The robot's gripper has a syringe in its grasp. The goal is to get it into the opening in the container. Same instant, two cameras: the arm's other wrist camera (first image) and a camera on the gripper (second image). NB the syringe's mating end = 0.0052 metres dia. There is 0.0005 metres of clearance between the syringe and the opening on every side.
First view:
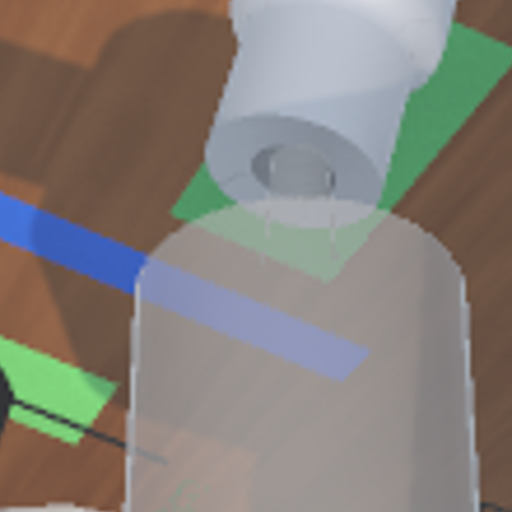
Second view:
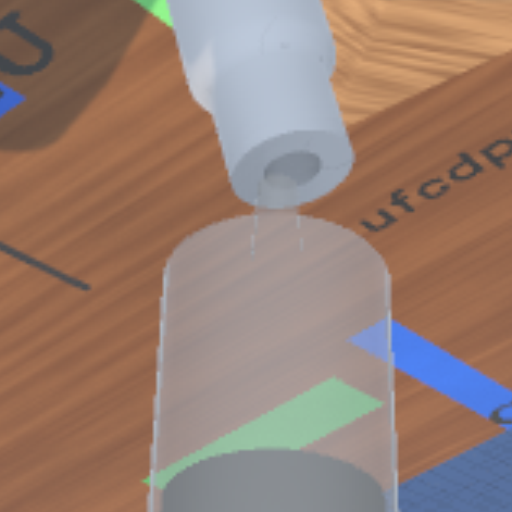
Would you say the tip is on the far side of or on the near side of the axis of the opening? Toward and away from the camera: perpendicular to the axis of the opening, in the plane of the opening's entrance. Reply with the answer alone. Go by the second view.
far side
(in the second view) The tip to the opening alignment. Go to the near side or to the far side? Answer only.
near side
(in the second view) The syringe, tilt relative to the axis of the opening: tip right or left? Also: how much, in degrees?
13° right
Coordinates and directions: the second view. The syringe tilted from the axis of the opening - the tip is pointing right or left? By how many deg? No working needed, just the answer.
13° right
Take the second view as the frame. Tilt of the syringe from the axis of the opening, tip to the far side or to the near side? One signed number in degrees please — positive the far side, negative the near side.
6
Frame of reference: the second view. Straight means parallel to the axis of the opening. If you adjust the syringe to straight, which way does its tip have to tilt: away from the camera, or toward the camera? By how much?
Toward the camera, 6 degrees
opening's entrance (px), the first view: [292, 173]
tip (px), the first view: [299, 163]
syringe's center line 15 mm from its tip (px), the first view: [300, 332]
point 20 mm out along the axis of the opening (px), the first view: [223, 404]
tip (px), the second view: [277, 186]
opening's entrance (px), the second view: [292, 170]
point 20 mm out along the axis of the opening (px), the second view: [340, 331]
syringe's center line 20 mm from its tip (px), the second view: [275, 345]
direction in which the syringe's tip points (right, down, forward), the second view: [0.00, -0.81, 0.58]
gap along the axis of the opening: 0.7 mm
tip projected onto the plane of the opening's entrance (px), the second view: [276, 181]
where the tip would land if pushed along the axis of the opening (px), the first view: [301, 156]
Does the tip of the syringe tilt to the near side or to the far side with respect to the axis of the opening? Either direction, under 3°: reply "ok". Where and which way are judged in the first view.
far side
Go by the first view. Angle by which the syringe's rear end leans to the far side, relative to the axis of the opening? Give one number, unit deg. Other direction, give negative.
-6
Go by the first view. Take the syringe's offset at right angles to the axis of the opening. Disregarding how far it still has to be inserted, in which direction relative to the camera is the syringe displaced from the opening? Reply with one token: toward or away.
toward
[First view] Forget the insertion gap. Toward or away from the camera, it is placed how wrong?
Too much toward the camera
